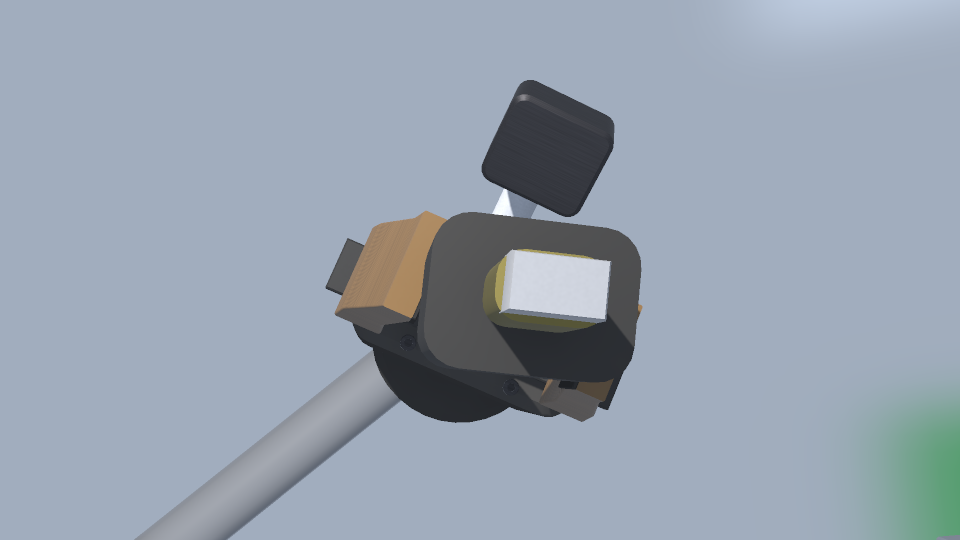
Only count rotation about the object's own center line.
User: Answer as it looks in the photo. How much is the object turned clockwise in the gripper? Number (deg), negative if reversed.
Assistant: -17
